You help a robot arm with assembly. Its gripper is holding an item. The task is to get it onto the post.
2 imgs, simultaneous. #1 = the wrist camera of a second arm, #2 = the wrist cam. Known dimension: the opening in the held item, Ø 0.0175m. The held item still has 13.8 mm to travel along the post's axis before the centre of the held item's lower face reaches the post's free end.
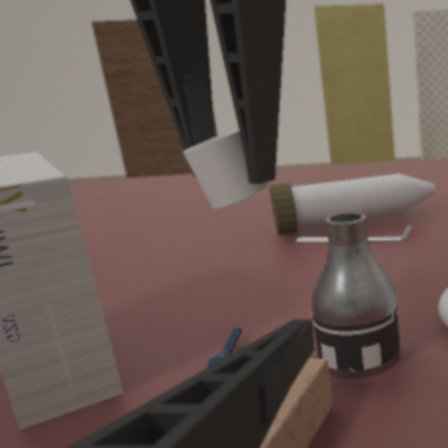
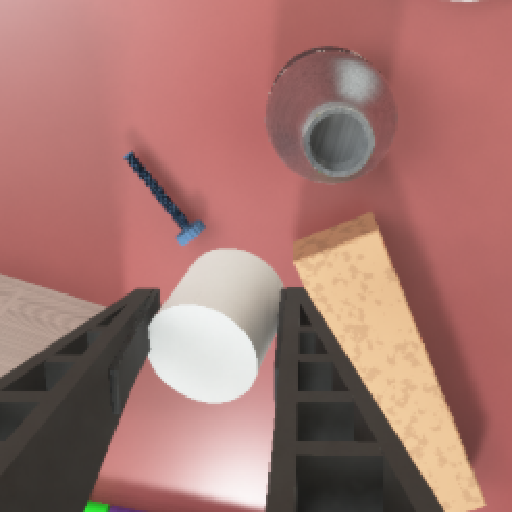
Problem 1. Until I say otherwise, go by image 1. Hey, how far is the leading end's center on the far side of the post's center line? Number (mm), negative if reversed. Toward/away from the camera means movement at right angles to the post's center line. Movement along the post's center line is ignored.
-4.3
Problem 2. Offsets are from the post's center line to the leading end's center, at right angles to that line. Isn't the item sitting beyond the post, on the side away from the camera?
No
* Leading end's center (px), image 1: (242, 195)
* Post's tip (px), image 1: (345, 217)
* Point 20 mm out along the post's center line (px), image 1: (340, 167)
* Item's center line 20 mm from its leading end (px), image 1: (215, 143)
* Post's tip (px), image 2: (338, 142)
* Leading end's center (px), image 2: (236, 293)
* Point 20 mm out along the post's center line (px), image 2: (344, 161)
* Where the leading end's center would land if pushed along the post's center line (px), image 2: (241, 270)
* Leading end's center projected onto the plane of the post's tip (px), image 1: (247, 231)
